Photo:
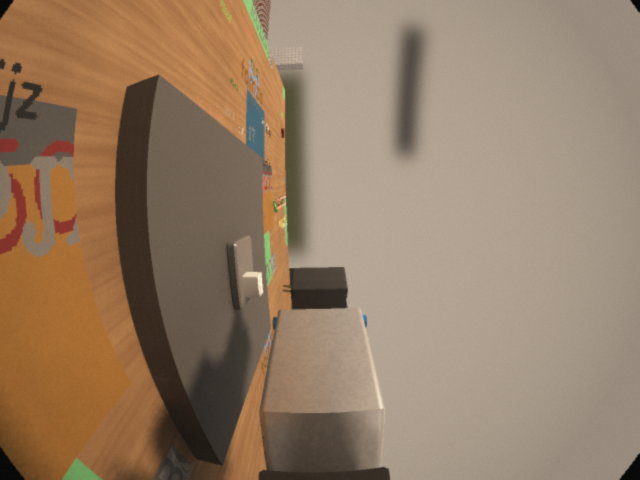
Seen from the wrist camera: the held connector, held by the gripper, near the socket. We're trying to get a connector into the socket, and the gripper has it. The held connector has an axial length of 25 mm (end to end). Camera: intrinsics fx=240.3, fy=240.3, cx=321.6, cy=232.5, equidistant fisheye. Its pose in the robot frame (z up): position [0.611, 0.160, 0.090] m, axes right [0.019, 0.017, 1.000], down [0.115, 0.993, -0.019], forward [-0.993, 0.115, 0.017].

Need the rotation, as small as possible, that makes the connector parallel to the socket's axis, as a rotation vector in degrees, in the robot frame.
[9, -1, 0]
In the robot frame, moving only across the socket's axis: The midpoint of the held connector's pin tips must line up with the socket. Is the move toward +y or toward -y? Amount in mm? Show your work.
Move toward the bottom of the picture ≈ -1.6 mm, along [0.33, 0.94, 0.00]
Move further from the camera ≈ 4.1 mm, along [-0.94, 0.33, 0.00]
y: -1.6 × 0.94 + 4.1 × 0.33 = -0.2 mm
Answer: -y, 0.2 mm
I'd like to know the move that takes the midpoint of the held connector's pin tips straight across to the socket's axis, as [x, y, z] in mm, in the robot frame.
[-4.4, -0.1, 0.0]
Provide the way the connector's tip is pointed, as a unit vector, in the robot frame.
[-0.01, -0.16, -0.99]
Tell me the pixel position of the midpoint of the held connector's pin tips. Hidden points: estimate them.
(282, 287)
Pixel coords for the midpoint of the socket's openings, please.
(260, 284)
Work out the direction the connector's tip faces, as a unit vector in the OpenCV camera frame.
[-0.99, -0.14, -0.03]
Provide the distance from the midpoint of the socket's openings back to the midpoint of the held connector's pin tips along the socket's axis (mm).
13.3 mm
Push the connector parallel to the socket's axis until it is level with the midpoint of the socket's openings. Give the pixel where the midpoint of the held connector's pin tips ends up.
(258, 287)
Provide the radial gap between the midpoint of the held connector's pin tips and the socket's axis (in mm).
4.4 mm
